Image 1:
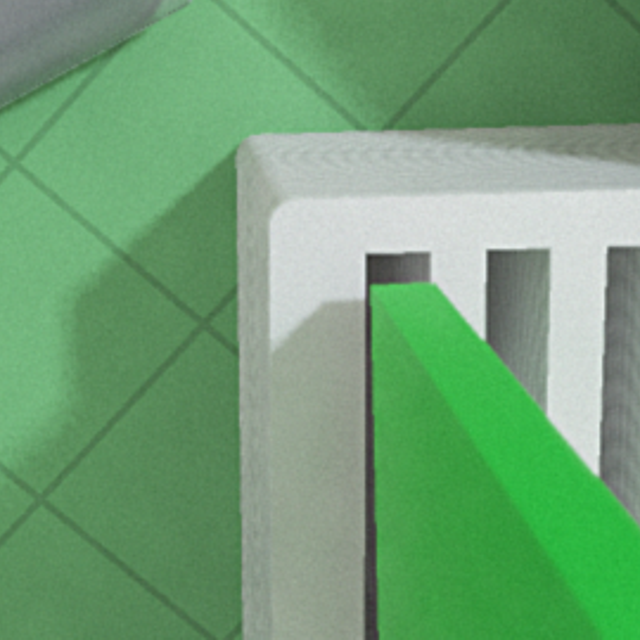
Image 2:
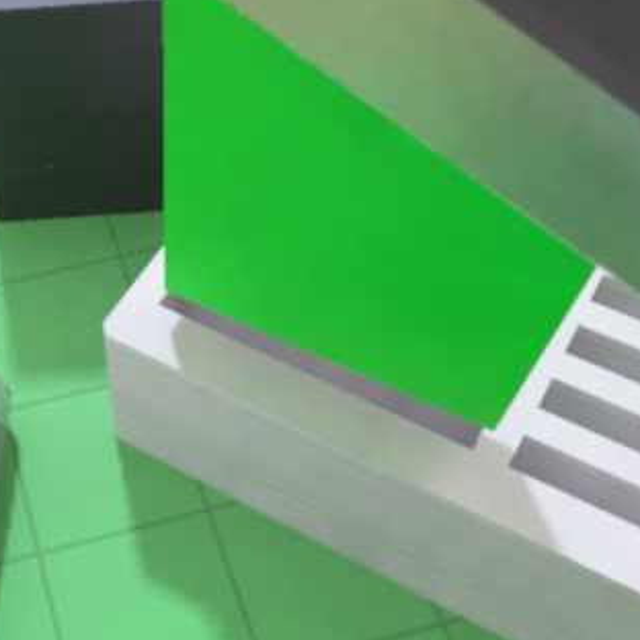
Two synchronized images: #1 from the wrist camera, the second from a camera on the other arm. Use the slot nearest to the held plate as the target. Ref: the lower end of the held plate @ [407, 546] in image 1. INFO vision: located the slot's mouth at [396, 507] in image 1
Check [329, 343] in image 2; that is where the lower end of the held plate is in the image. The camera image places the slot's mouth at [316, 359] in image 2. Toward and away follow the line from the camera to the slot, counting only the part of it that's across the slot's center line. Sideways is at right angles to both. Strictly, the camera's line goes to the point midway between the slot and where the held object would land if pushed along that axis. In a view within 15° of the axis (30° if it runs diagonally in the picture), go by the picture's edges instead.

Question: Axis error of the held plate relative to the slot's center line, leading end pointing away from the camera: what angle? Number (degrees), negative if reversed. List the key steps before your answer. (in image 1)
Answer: If it were straight, the held plate would be seen about 33° from end-on
It's seen about 33° from end-on
Its tail end leans 33 - 33 = 0°
Final answer: 0
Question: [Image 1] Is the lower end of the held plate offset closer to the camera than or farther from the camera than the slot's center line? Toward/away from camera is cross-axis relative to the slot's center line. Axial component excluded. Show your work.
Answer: Image 1: leading end at [407, 546], slot at [396, 507]
Image 2: leading end at [329, 343], slot at [316, 359]
Let g be the gap along the axis, d the offset away from image 1's camera, and s the offset to the right in image 1
s ≈ -0.6 mm
In image 1 it looks 3.6 mm out along the axis: 0.52 g + 0.85 d = 3.6
In image 2 it looks 1.3 mm across the axis (right is positive): 0.99 d - 0.14 s = 1.3
Solving: g = 4.9 mm, d = 1.2 mm
Final answer: farther
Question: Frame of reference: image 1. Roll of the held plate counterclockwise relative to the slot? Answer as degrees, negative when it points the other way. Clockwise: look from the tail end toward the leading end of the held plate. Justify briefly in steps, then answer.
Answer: Across its leading end, its midline runs from [376, 547] to [438, 544]
Matched to the slot, that would run from [376, 547] to [438, 545]
So it's rolled about 1° counterclockwise
Final answer: 1
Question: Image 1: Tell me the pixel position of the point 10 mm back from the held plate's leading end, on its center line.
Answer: [435, 607]
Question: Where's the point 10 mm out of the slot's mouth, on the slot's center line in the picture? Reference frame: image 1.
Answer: [422, 563]
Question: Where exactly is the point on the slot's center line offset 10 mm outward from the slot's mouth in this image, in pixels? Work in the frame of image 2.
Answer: [326, 317]
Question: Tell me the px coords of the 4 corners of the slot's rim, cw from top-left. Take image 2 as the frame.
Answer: [177, 277], [489, 418], [472, 450], [157, 304]
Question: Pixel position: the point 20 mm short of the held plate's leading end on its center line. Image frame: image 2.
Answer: [354, 248]
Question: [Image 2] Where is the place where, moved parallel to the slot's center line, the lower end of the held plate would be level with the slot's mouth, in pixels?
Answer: [324, 362]
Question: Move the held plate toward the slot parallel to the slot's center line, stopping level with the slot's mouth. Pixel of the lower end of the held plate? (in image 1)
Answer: [395, 520]
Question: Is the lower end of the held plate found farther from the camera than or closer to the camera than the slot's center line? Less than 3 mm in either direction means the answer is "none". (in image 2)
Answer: none
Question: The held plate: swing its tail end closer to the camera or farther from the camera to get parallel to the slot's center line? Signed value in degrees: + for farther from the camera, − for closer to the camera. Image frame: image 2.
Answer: 0
